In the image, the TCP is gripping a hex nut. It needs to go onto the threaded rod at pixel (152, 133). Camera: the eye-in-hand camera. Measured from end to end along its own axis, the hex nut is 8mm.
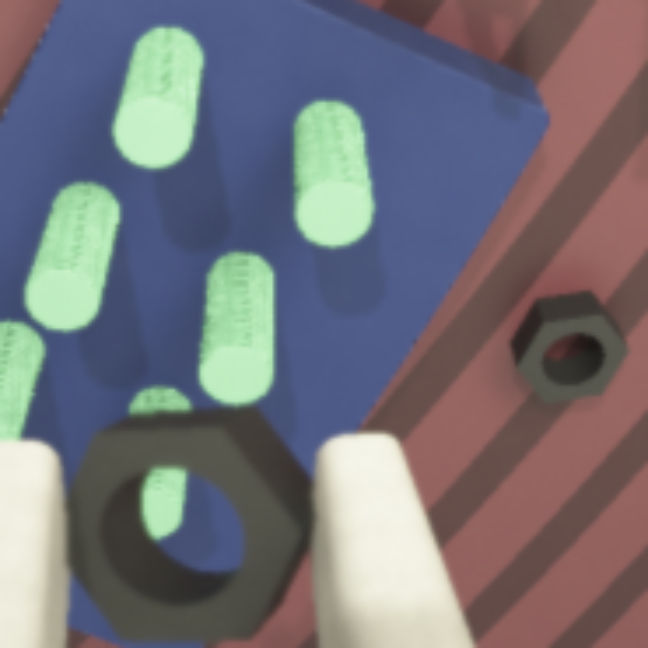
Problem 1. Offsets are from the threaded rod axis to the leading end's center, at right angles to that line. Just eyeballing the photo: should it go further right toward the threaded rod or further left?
It should go further left.

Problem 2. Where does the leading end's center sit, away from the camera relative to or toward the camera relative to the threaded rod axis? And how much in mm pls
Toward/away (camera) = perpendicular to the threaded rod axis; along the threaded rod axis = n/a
4.4 mm toward

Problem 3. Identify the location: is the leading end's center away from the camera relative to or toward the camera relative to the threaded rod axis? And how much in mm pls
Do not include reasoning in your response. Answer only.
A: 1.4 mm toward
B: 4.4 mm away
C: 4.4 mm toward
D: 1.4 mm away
C

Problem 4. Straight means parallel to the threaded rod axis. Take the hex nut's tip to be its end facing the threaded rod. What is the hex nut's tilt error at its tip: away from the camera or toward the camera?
The tip is off by 20° away from the camera.

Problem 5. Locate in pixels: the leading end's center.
(209, 508)

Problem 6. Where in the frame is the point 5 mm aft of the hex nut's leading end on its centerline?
(187, 525)

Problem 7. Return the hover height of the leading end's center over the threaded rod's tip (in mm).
78.9

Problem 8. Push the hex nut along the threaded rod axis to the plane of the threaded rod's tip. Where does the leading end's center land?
(238, 112)

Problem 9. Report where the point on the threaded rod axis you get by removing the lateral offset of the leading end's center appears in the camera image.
(66, 532)
